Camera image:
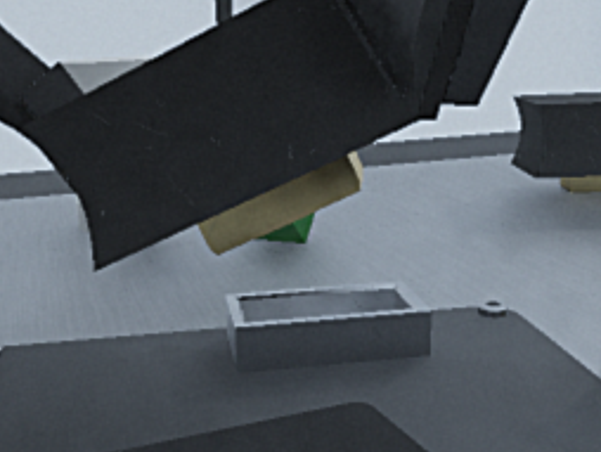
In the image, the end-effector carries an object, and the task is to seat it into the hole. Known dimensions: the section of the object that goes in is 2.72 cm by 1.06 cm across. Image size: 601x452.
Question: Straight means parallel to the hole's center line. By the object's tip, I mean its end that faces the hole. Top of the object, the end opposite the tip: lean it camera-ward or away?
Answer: Camera-ward
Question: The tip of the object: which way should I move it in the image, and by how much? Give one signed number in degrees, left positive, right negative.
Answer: 24°
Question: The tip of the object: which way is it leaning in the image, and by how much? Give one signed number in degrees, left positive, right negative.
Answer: -24°
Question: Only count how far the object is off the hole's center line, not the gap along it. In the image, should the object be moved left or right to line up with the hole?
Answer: Right
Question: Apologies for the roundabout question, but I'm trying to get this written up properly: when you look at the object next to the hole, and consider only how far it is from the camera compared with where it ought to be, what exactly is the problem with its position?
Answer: It's too close to the camera
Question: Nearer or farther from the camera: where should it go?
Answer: farther
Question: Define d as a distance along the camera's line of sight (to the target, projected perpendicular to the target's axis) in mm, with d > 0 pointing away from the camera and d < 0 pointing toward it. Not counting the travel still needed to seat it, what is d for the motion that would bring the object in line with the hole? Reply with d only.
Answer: 14.3
